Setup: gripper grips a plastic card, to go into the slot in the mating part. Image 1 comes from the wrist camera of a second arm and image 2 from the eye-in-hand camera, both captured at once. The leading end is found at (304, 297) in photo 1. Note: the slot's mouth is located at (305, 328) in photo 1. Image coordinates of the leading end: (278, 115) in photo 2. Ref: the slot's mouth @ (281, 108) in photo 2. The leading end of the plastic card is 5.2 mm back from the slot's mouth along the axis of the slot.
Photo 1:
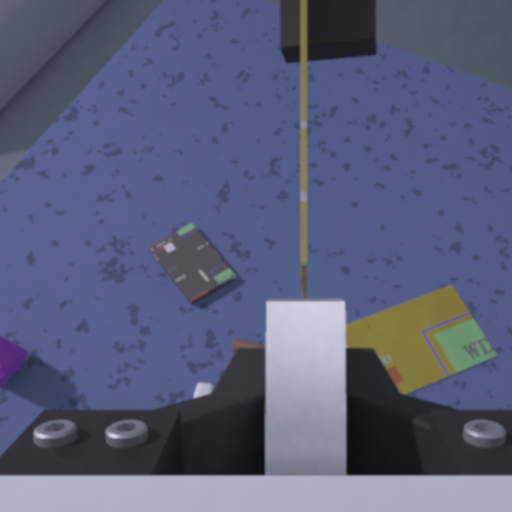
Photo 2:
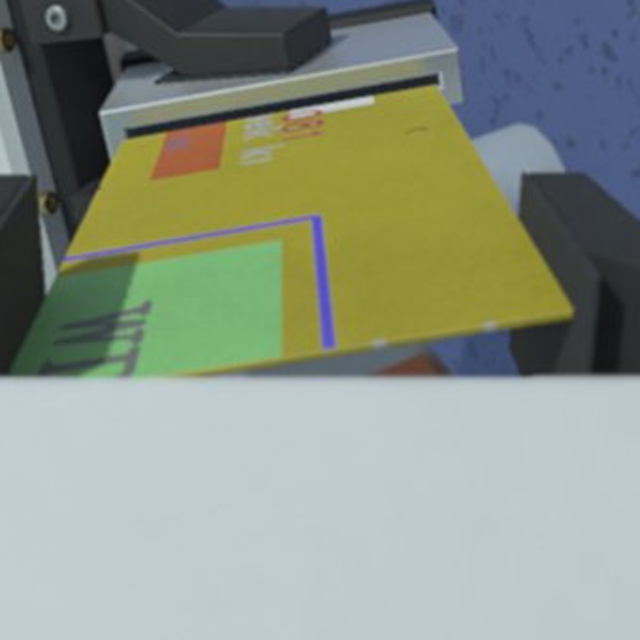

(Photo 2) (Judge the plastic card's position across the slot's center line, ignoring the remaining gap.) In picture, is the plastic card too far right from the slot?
No

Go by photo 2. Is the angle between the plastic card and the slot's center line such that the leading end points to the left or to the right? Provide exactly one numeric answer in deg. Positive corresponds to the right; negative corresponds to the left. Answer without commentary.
0

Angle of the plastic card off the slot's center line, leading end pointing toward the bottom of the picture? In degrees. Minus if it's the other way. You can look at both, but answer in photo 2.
0

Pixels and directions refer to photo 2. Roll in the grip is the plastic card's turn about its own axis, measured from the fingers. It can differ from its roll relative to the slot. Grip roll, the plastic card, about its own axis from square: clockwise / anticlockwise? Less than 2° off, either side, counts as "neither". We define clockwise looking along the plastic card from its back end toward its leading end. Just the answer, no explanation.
anticlockwise
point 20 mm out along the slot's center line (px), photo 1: (305, 216)
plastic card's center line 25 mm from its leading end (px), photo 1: (304, 159)
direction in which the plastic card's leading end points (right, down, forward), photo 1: [0.00, 0.99, -0.12]
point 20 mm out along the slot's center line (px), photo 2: (282, 141)
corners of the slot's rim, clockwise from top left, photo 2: (125, 129), (439, 73), (440, 86), (128, 141)
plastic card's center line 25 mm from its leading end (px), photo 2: (278, 160)
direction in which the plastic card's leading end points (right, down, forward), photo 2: [0.01, -0.31, 0.95]
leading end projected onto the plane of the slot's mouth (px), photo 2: (278, 107)
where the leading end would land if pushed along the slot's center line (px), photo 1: (304, 327)

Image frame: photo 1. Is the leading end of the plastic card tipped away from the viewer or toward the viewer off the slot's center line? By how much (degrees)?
0°

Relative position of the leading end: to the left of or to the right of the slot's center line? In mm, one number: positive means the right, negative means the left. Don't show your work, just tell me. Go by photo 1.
-0.3

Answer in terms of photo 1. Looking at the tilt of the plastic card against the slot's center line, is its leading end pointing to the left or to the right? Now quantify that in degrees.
0°
